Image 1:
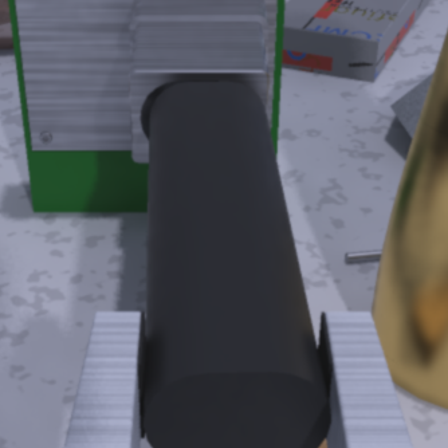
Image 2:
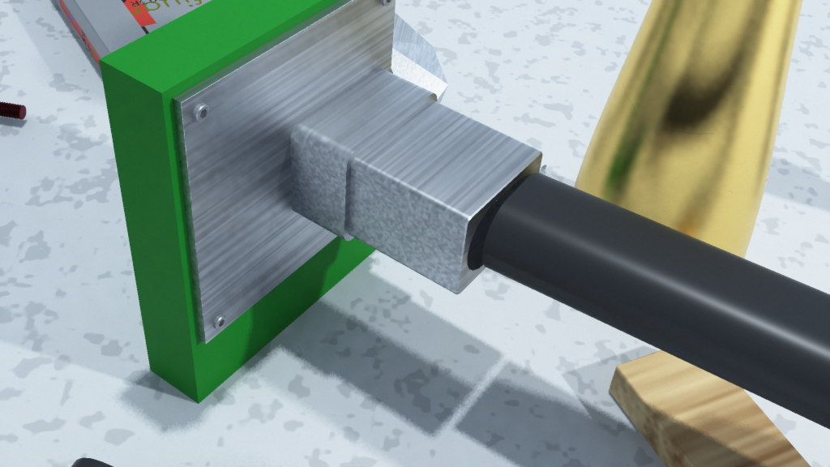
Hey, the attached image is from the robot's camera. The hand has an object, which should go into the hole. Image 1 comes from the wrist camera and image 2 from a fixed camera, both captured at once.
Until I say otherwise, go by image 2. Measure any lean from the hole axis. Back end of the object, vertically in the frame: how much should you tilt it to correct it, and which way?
3°, down
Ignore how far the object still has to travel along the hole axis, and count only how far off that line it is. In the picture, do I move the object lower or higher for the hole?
Move it lower in the picture.
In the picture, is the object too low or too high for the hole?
It's too high in the picture.
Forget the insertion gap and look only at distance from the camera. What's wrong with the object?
Too far from the camera.
